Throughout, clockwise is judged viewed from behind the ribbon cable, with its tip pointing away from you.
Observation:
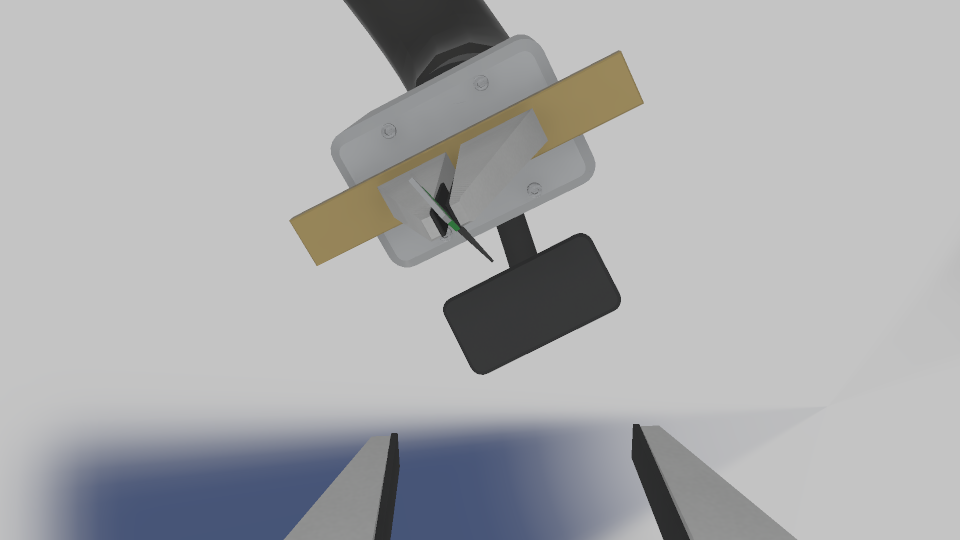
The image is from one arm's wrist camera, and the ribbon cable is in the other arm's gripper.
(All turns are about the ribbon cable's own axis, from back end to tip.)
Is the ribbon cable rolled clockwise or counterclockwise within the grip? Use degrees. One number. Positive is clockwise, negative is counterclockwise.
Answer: +18

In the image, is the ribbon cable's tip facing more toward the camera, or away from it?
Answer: Toward
